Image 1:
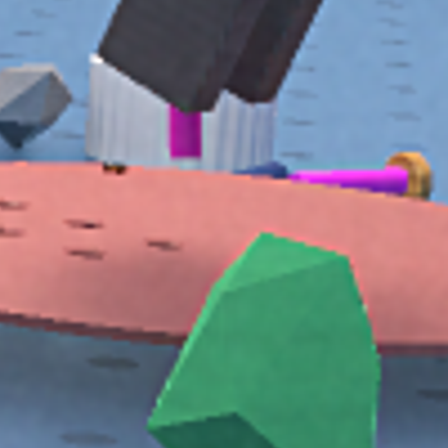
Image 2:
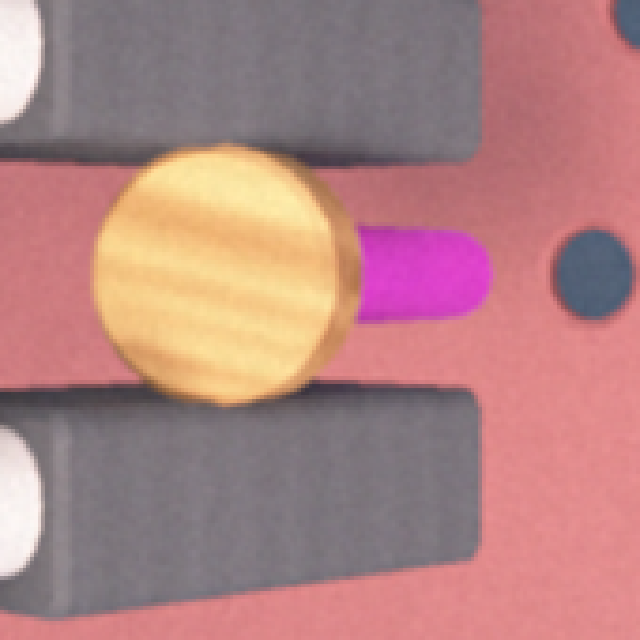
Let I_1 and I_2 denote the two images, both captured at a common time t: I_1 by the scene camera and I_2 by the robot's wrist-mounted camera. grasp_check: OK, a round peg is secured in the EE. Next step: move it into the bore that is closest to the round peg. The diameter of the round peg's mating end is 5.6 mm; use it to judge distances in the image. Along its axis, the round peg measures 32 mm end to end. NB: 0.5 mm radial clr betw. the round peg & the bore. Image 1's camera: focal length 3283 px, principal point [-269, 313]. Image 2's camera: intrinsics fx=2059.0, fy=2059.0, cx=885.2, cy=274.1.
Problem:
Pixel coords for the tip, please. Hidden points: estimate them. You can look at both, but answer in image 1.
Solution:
[185, 158]

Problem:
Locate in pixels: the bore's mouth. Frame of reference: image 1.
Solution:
[164, 243]

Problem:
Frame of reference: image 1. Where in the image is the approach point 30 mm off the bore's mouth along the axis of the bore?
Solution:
[179, 70]

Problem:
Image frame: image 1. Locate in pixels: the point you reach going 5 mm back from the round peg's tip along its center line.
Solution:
[185, 129]

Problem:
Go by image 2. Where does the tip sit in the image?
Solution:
[449, 274]

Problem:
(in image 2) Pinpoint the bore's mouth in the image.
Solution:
[587, 274]

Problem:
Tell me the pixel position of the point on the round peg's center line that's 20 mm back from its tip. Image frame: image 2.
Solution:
[317, 274]

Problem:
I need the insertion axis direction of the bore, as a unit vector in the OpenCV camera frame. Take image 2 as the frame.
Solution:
[0.27, 0.01, 0.96]

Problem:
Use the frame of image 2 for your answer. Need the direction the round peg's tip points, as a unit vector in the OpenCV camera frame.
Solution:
[0.14, 0.00, 0.99]

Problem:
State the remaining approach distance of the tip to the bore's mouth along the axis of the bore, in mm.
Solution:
15.2 mm

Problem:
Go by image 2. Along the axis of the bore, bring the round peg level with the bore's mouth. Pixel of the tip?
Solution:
[552, 275]

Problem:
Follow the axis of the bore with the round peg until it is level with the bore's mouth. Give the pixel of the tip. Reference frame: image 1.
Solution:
[177, 246]

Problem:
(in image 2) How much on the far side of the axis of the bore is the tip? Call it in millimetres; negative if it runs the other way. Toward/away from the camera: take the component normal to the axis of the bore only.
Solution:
2.6

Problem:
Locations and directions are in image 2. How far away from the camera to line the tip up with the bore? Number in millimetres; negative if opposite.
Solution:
-2.6

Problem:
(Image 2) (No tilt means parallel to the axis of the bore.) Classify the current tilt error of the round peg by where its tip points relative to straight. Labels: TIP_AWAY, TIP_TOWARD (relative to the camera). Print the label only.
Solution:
TIP_AWAY

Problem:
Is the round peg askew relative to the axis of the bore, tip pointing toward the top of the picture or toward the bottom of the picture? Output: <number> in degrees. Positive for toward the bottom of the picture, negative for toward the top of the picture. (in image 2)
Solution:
0
